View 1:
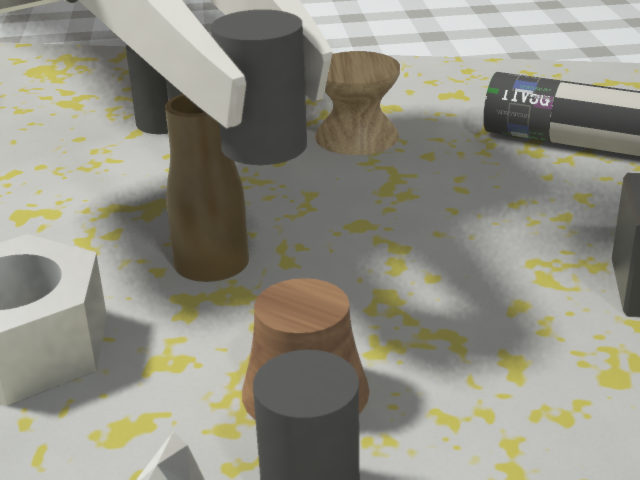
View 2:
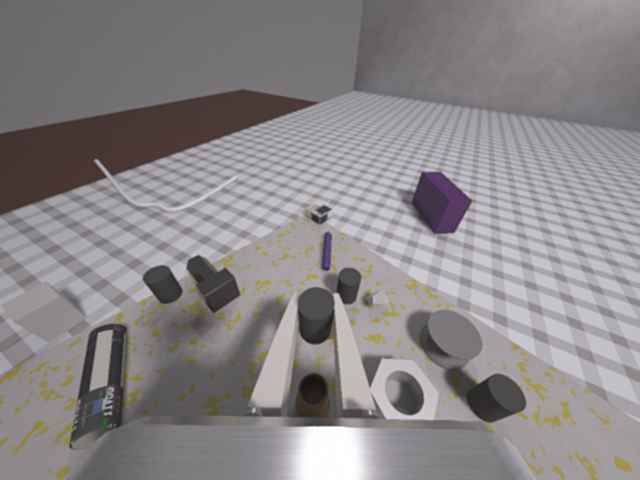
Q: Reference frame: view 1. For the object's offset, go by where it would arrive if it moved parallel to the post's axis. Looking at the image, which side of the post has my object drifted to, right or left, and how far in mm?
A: Right, 15.9 mm
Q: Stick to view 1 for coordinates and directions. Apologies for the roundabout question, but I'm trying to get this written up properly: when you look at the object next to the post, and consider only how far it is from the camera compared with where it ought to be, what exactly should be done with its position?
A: Move it farther from the camera
